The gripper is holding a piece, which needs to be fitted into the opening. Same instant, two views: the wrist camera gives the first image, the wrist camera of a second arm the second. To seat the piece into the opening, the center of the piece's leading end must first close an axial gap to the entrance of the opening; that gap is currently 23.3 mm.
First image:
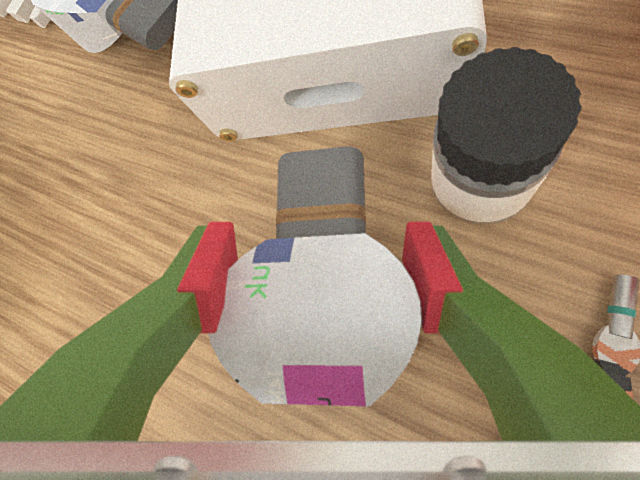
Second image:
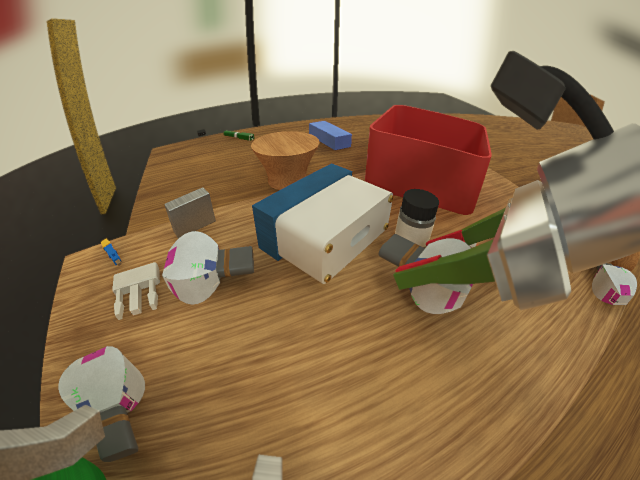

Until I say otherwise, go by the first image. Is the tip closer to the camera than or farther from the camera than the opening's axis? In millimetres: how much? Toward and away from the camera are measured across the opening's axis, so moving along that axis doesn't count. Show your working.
The first image: tip at (320, 156), opening at (323, 95)
The second image: tip at (387, 244), opening at (360, 235)
Let g be the gap along the axis, d the offset away from the first image's camera, and s the offset to the right in the first image
s ≈ -1.0 mm
In the first image it looks 16.9 mm out along the axis: 0.83 g + 0.56 d = 16.9
In the second image it looks -3.1 mm across the axis (down is positive): 0.87 d - 0.5 s = -3.1
Solving: g = 23.2 mm, d = -4.1 mm
=> 4.1 mm closer

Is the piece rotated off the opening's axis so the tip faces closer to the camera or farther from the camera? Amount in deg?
0°

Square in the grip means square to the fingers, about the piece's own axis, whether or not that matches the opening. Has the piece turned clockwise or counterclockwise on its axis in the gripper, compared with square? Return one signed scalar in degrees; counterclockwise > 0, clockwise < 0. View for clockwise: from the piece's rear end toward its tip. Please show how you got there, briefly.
Across its tip, its midline runs from (281, 160) to (360, 152)
Square in the fingers, that would run from (279, 156) to (360, 156)
So it's rolled about 13° counterclockwise
=> 13

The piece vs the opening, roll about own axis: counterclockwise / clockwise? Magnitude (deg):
1° clockwise

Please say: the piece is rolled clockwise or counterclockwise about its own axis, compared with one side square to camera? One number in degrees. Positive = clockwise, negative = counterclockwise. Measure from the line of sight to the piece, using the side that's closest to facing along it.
-13

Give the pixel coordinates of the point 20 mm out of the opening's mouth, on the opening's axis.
(323, 152)

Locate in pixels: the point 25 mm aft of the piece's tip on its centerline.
(320, 238)

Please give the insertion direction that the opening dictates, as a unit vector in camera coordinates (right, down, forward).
[0.00, -0.97, 0.26]

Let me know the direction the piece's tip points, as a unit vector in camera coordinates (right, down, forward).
[0.00, -0.97, 0.26]

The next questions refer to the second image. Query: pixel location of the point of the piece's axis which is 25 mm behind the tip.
(417, 260)

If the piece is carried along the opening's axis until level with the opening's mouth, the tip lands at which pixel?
(361, 231)

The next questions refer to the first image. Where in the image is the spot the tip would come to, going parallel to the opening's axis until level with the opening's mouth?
(320, 87)
